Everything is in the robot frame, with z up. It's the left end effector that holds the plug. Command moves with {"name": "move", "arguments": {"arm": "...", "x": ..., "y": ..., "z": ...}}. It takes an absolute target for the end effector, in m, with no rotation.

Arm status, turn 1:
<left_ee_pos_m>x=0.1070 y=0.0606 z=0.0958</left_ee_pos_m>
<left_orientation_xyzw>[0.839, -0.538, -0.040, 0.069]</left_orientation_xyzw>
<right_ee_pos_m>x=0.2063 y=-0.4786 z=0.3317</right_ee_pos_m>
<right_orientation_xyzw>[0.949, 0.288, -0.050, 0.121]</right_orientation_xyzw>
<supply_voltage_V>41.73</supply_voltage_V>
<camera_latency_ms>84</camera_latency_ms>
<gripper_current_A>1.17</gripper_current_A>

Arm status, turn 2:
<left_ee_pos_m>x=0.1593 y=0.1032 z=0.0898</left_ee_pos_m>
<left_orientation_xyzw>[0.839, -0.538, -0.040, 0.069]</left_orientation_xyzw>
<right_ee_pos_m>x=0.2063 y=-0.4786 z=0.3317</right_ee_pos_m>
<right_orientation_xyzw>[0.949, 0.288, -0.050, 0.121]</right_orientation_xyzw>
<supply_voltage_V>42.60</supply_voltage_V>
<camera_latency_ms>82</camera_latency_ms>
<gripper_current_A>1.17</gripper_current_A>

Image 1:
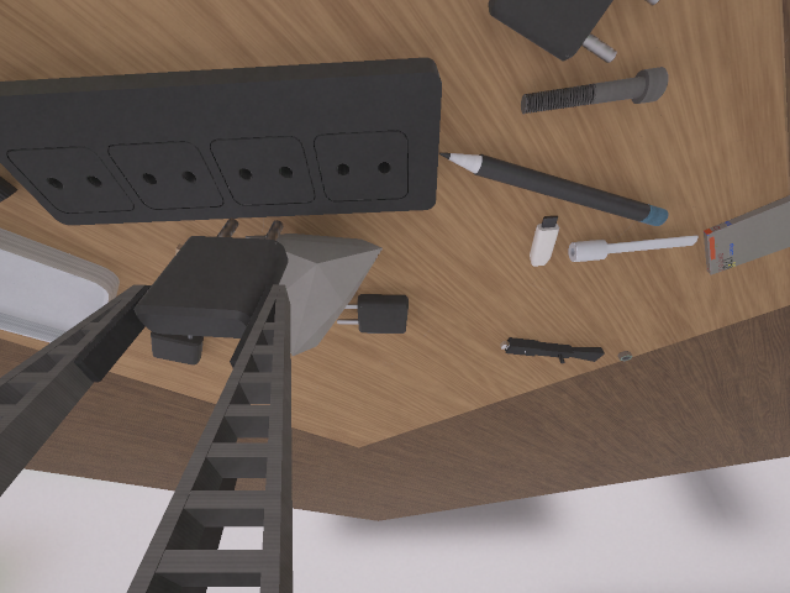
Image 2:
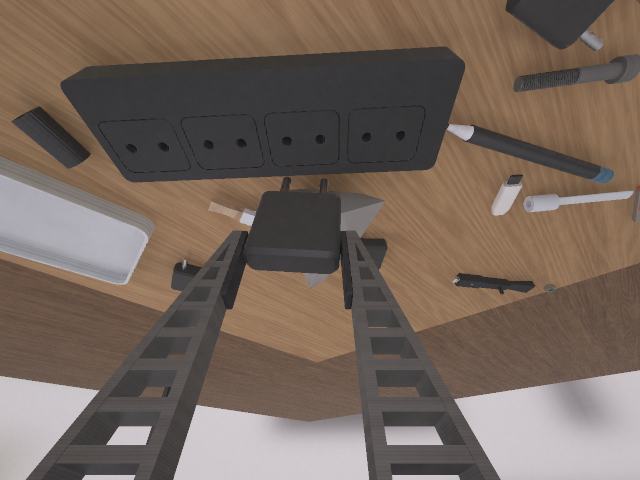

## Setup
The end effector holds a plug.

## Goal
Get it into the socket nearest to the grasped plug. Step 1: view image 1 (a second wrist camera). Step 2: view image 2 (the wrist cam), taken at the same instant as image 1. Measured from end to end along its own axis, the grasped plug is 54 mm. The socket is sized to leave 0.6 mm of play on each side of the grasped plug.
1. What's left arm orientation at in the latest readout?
[0.839, -0.538, -0.040, 0.069]

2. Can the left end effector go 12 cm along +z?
{"name": "move", "arguments": {"arm": "left", "x": 0.1593, "y": 0.1032, "z": 0.2098}}

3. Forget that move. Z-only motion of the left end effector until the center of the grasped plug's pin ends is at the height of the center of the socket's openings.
{"name": "move", "arguments": {"arm": "left", "x": 0.1593, "y": 0.1032, "z": 0.0601}}
